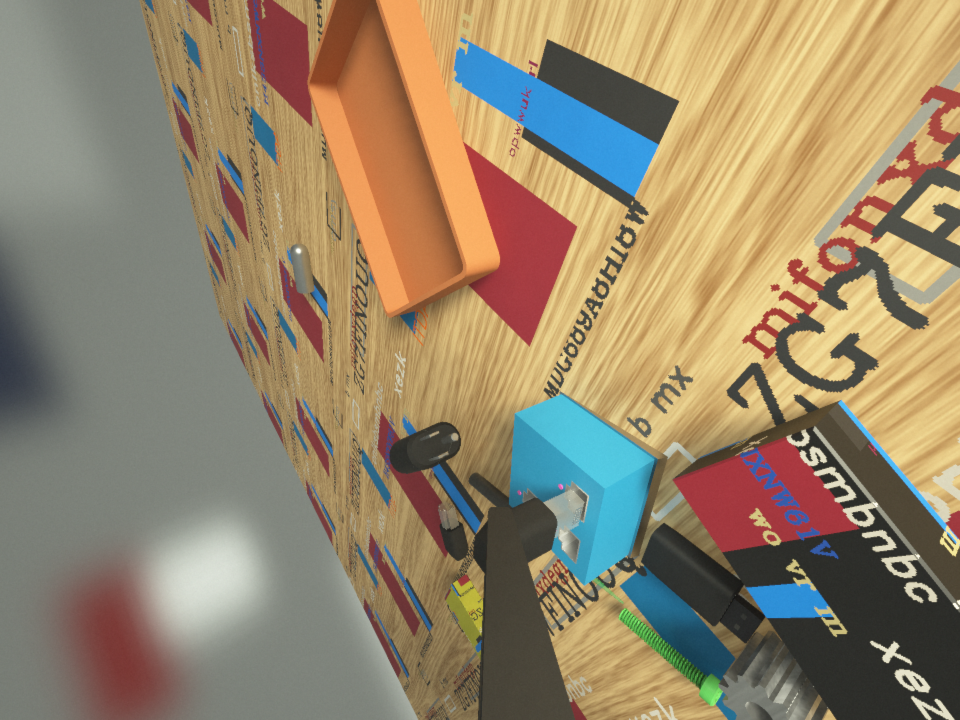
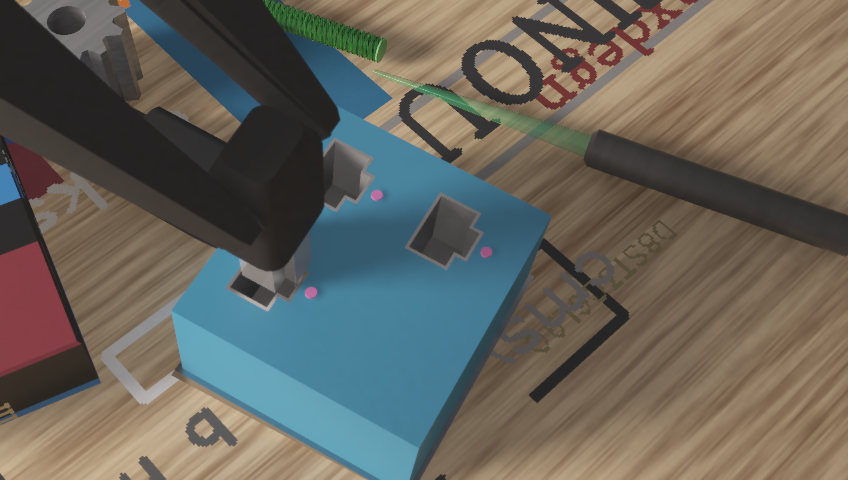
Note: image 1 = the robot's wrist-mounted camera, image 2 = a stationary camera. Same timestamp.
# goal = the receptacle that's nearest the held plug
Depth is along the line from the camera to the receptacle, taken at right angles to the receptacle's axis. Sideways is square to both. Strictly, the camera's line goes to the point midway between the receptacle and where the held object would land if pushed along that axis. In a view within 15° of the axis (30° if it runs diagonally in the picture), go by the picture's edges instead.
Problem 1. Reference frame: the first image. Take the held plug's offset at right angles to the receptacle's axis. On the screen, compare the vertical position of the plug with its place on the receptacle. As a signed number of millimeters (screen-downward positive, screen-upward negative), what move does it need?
-1 mm
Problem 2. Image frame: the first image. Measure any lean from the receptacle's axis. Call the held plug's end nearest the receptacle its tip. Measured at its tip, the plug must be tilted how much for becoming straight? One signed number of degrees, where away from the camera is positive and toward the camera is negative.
-4°
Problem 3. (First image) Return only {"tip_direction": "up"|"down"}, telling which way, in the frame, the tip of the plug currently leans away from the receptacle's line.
{"tip_direction": "down"}
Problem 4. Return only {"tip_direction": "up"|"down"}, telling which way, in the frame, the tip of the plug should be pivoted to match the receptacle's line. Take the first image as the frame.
{"tip_direction": "up"}
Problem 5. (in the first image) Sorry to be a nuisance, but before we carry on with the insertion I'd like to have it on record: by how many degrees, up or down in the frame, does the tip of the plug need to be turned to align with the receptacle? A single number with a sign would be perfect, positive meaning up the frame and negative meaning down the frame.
+3°
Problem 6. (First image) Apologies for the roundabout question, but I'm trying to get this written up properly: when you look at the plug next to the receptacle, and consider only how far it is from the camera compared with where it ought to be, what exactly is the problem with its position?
It's too far from the camera
